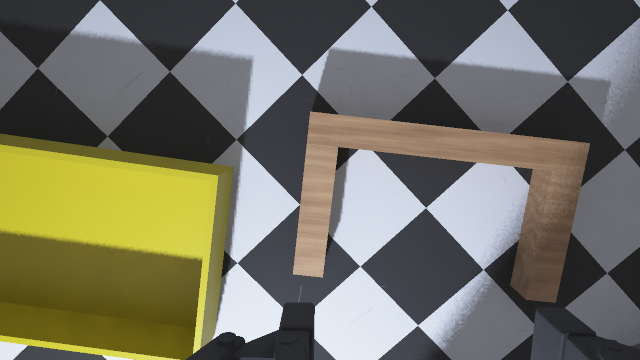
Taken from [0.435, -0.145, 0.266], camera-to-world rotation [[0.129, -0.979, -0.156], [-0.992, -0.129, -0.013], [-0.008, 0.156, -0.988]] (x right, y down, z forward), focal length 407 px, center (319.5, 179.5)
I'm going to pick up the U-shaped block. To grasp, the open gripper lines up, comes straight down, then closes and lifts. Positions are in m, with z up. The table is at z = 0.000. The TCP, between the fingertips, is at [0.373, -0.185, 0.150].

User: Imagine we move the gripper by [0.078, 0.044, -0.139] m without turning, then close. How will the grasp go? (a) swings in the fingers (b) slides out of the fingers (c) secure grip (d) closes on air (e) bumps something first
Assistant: d

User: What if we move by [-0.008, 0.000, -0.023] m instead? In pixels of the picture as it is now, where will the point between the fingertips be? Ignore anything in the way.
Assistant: [403, 320]

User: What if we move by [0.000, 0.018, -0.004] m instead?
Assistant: [364, 319]
